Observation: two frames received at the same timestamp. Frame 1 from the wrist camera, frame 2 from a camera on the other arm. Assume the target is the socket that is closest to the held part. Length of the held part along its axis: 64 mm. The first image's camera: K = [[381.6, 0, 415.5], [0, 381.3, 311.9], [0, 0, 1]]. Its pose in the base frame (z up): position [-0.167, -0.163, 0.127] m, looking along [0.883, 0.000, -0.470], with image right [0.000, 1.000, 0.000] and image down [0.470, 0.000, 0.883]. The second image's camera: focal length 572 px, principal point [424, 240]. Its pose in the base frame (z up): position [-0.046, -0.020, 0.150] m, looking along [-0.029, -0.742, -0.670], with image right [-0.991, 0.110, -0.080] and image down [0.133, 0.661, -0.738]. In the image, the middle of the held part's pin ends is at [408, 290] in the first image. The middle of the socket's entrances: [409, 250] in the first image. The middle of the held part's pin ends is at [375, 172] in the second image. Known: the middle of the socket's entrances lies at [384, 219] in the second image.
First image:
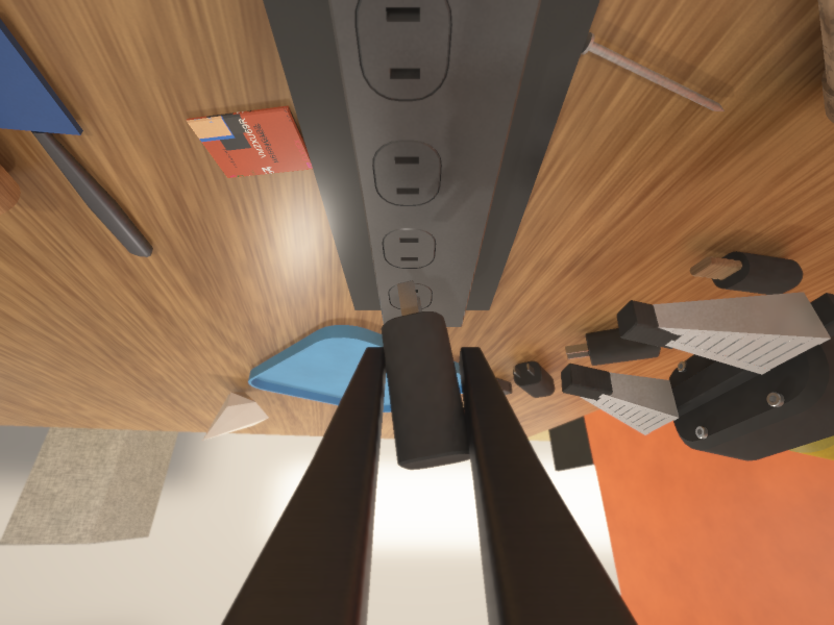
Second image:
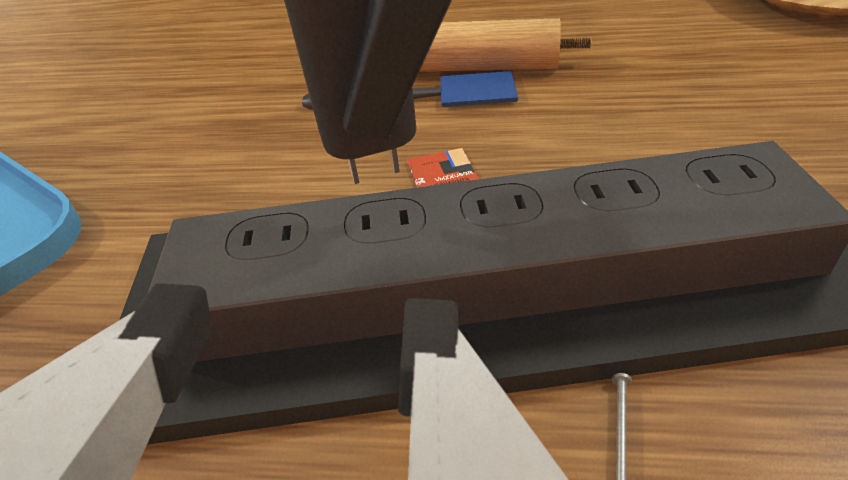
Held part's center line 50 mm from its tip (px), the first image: [430, 418]
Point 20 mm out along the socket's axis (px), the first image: [408, 291]
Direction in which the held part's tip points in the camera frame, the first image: [-0.15, -0.87, 0.46]
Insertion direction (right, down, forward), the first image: [0.00, -0.88, 0.47]
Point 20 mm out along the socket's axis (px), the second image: [376, 170]
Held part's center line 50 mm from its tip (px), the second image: [348, 22]
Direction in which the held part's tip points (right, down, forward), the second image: [0.06, 0.63, 0.77]
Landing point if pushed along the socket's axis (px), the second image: [383, 219]
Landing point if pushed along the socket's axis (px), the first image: [409, 251]
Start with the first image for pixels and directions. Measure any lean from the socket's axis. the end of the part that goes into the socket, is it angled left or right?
left
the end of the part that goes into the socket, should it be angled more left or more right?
right
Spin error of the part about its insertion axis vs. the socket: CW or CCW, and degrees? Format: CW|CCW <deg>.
CCW 11
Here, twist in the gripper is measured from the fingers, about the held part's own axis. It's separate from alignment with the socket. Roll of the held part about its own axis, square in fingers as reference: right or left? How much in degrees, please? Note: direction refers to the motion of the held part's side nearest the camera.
Left, 11°
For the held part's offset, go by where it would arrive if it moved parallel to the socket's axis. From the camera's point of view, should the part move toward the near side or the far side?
Toward the near side.
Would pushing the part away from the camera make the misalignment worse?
Yes
